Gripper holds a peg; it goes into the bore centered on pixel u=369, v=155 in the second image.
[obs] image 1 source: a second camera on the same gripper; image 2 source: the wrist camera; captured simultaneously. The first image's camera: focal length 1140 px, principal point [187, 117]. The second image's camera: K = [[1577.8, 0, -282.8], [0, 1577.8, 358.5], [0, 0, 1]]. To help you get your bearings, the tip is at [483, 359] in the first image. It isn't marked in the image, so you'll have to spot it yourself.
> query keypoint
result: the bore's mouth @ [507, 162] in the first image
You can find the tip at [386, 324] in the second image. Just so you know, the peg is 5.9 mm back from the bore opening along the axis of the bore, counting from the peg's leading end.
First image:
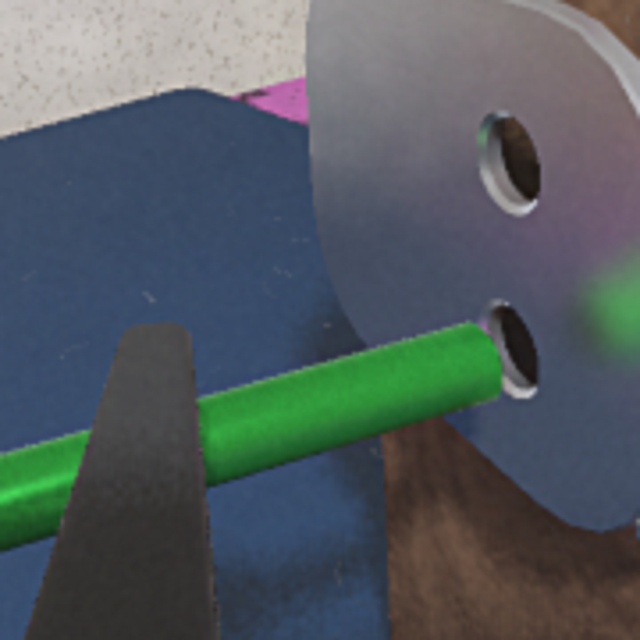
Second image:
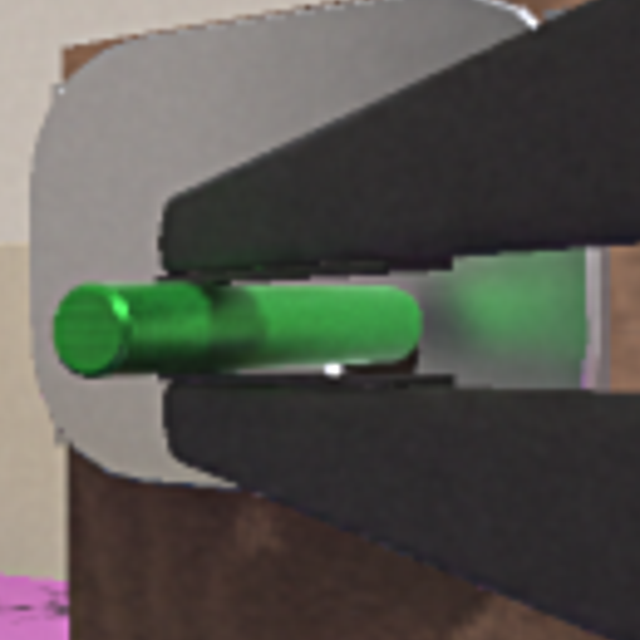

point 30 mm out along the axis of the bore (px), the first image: [211, 234]
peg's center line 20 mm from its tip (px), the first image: [289, 417]
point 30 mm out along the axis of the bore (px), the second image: [207, 138]
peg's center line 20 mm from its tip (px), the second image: [279, 326]
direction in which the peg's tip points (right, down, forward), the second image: [0.75, -0.03, 0.66]
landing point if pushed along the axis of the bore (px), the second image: [414, 322]
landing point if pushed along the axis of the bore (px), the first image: [536, 343]

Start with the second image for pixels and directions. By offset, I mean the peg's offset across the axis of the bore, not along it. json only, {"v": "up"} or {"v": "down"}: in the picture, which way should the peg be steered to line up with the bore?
{"v": "up"}

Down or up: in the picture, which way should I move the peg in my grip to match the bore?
up

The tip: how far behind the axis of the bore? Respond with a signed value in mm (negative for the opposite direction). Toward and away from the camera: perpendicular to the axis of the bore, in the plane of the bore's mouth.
-5.9

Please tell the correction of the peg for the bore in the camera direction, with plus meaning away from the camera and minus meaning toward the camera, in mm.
+5.9 mm
